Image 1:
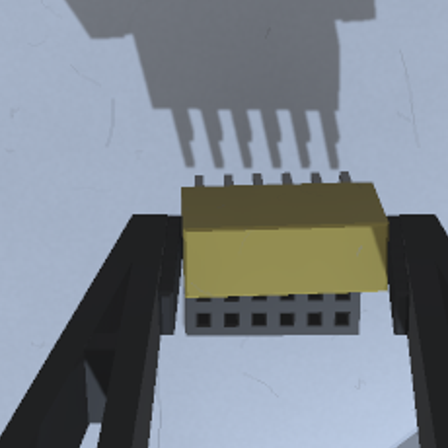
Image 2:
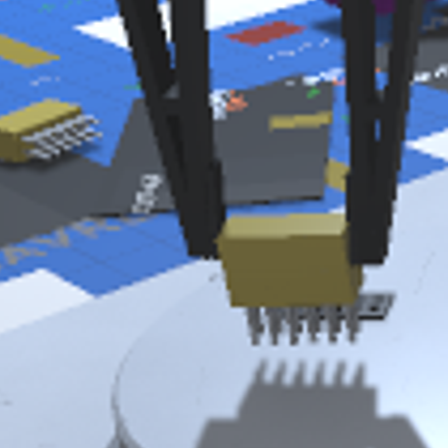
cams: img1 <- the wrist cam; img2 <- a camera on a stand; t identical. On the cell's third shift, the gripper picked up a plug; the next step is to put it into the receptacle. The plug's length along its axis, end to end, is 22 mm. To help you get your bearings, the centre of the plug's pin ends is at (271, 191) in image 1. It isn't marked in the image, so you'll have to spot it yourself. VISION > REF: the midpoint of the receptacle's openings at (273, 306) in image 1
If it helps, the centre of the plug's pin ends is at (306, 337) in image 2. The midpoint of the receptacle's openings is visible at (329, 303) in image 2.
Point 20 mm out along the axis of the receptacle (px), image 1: (281, 382)
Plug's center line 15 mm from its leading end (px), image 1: (281, 236)
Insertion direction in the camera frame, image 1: [-0.05, -0.32, 0.95]
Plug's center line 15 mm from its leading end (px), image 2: (291, 262)
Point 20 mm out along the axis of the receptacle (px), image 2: (314, 204)
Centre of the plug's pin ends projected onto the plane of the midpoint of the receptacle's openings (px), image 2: (309, 350)
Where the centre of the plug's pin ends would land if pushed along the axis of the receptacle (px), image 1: (270, 183)
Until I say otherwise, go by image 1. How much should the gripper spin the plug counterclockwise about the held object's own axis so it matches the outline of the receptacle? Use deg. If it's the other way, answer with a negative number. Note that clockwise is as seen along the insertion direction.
-1
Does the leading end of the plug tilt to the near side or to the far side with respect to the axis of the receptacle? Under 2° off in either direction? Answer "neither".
neither
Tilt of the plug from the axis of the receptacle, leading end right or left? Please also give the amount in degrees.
2° left
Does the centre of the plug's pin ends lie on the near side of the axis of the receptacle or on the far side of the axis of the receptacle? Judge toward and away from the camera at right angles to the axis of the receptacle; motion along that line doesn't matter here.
Near side
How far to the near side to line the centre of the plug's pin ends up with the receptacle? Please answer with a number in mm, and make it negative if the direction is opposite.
-16.6
